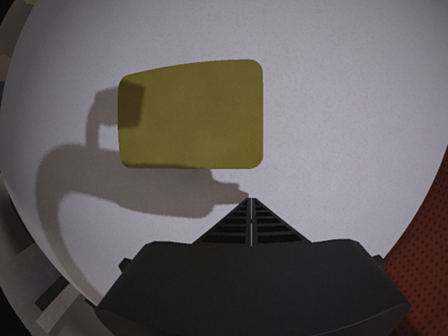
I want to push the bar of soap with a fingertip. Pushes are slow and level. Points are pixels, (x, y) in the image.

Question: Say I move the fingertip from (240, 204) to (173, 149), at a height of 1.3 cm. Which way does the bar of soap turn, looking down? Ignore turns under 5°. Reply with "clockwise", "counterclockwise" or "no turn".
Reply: clockwise
